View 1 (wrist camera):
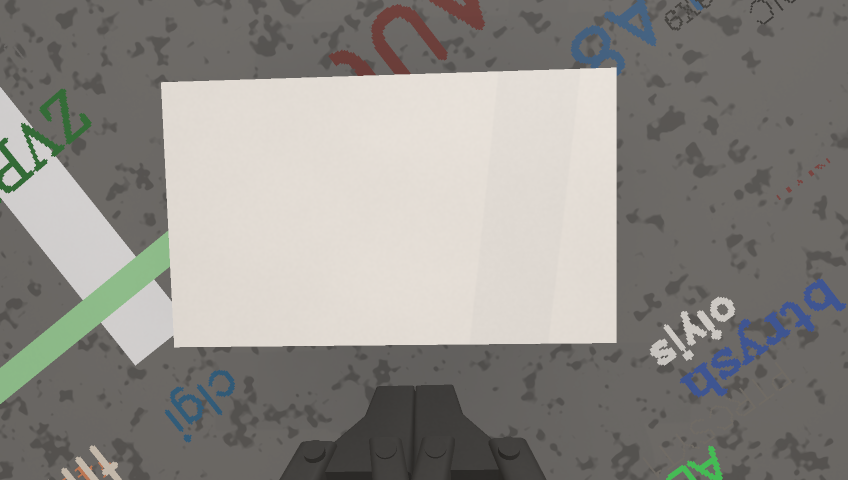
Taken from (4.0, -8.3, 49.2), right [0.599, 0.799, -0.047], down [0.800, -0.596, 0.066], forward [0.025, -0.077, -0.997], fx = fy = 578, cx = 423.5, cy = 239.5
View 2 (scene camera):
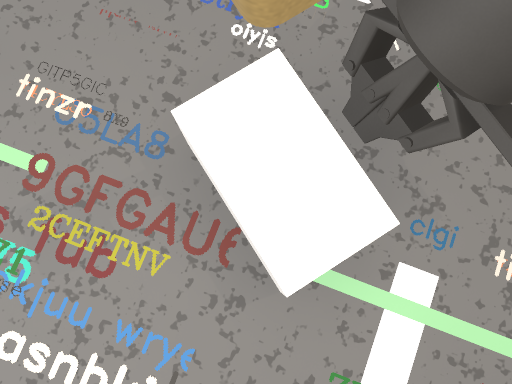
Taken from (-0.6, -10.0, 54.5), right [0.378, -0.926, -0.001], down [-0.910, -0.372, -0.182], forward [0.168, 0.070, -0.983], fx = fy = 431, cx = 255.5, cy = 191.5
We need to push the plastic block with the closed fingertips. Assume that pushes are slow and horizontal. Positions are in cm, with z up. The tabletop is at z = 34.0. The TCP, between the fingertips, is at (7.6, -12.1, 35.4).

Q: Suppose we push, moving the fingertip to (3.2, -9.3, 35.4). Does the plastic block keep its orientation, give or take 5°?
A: Yes.

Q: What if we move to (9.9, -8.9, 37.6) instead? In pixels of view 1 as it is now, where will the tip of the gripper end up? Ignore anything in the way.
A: (598, 448)

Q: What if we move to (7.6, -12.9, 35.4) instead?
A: (388, 432)
